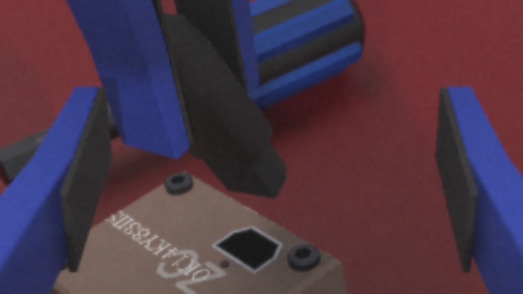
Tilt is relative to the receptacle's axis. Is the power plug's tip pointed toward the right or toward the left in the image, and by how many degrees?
Toward the right, 19°

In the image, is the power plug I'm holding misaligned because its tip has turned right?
Yes

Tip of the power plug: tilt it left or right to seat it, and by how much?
Left by 19°

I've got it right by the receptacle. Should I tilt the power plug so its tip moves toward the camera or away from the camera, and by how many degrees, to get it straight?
Tip toward the camera, 11°

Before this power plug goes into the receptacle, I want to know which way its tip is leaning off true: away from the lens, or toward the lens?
Away from the lens

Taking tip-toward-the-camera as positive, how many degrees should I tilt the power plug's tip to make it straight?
11 degrees

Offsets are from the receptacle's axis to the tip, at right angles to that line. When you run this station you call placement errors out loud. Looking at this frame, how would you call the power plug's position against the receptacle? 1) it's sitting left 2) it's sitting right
2

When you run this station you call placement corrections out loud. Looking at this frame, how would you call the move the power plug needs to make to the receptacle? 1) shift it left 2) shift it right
1

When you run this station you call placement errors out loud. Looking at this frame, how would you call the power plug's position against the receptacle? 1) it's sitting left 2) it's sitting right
2

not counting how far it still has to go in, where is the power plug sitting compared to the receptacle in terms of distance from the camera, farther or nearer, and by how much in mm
farther, 3 mm

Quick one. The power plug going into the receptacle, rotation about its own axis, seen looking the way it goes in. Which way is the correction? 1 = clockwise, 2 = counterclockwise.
1

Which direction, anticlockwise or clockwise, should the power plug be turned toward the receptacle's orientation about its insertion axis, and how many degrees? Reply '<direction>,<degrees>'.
clockwise,15

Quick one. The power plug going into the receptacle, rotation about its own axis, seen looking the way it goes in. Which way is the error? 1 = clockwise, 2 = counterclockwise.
2
